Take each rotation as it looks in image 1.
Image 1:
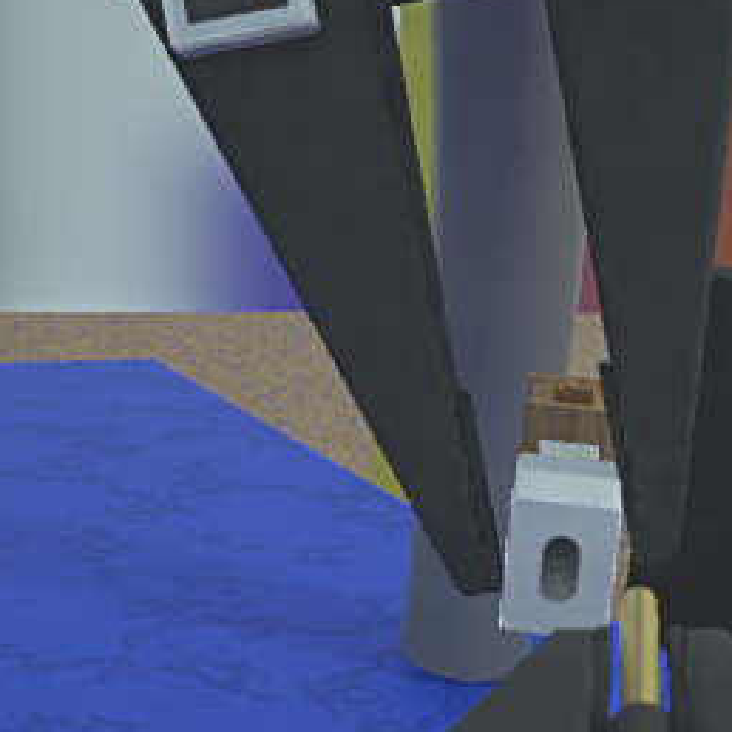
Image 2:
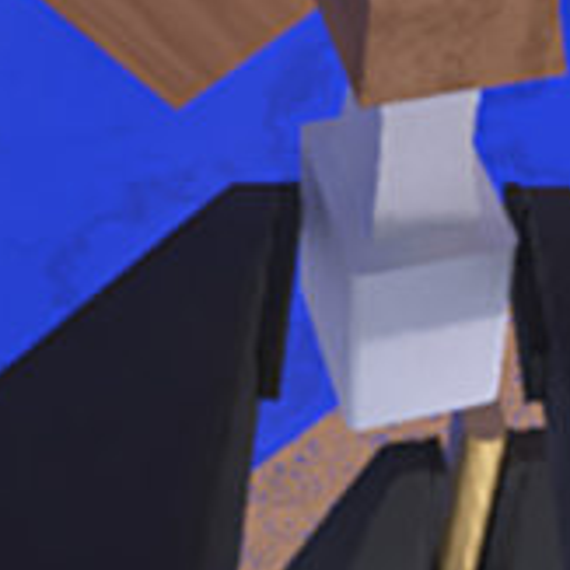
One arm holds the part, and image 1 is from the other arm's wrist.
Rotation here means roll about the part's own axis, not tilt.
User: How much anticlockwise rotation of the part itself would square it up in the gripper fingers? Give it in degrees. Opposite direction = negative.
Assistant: 17
